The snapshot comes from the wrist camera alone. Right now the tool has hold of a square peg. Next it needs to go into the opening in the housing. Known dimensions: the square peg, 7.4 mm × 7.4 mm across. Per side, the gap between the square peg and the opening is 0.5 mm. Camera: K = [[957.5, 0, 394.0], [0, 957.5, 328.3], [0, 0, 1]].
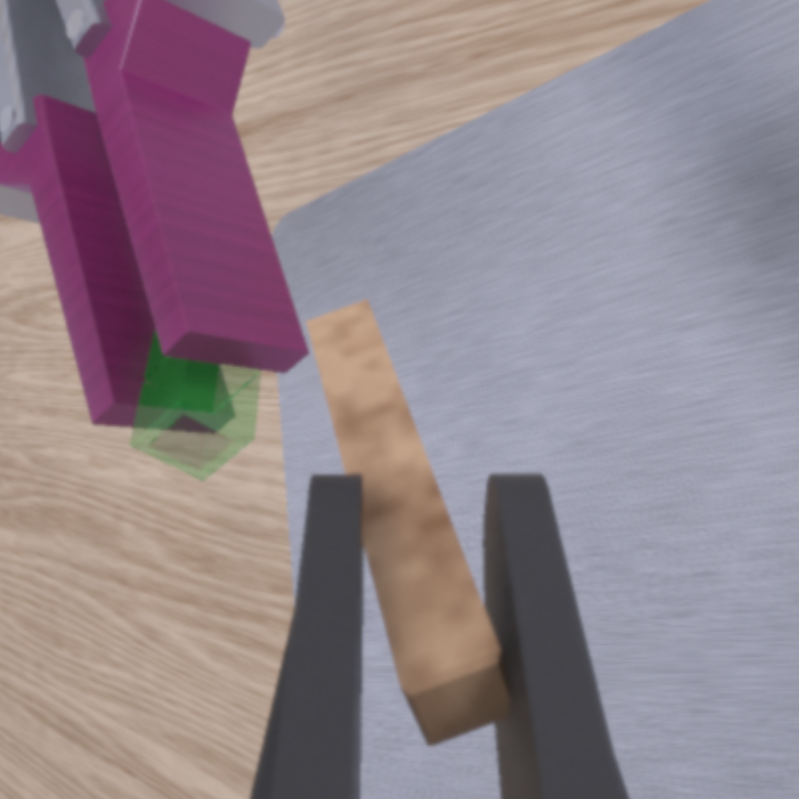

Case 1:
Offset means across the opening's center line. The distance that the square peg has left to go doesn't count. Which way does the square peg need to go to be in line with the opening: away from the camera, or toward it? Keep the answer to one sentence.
It needs to go away from the camera.
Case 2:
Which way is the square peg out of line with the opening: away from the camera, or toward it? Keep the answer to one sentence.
It is out of line toward the camera.
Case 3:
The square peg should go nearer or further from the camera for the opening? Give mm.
Further, 26.9 mm.
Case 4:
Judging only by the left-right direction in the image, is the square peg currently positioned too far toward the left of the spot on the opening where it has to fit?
No
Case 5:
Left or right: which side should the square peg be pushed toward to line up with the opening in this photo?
left
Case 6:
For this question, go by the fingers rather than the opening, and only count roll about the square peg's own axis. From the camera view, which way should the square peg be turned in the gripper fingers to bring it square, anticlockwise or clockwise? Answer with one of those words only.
clockwise
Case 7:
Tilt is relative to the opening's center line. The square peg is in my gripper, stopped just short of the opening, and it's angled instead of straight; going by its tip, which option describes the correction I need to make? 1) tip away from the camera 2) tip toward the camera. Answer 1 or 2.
2
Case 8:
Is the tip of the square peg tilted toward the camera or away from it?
away
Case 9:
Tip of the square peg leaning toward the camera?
No
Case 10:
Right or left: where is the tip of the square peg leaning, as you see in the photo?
left
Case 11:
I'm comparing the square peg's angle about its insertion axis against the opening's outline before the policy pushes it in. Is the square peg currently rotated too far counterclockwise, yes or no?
No.
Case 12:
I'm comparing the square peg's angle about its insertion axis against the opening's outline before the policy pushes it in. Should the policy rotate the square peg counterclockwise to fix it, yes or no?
Yes.
